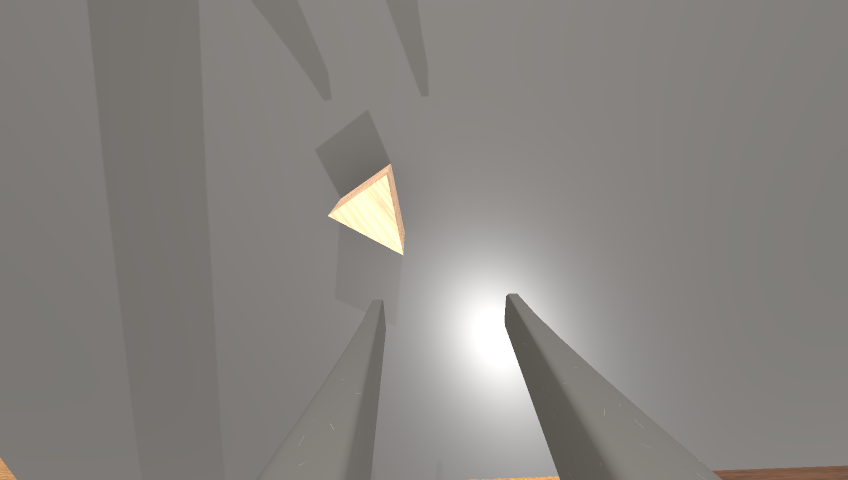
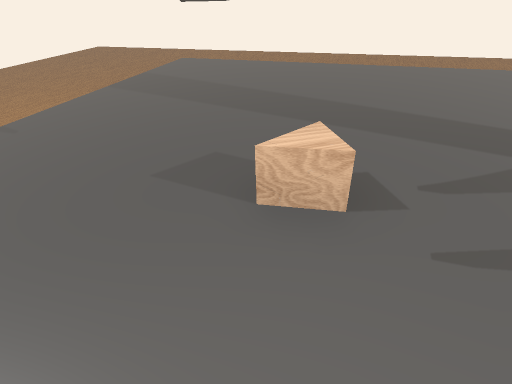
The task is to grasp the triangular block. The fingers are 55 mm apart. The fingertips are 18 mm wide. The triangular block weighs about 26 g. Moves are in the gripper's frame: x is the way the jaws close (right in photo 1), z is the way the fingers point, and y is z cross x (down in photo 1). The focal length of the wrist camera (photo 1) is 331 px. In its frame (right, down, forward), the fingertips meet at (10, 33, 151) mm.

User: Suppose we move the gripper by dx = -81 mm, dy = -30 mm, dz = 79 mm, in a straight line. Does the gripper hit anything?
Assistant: Yes.
